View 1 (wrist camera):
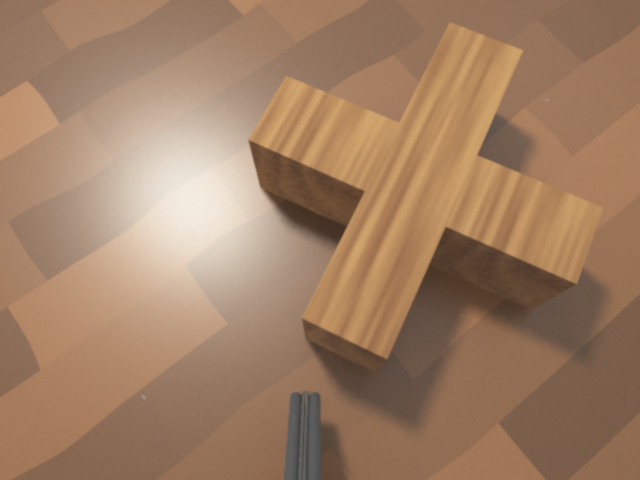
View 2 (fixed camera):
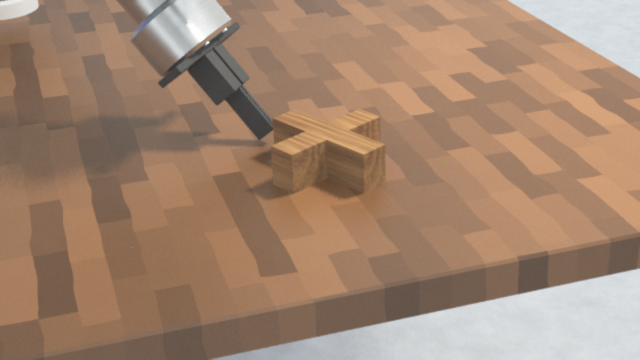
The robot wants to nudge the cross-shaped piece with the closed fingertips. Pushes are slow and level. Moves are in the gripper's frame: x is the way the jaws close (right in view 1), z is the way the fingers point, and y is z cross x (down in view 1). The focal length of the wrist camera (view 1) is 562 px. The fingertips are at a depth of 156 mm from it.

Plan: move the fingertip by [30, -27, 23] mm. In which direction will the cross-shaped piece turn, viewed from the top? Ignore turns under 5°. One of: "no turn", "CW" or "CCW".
CCW

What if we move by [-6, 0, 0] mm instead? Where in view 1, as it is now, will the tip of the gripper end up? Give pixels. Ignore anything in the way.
[285, 419]

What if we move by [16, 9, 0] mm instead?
[361, 444]
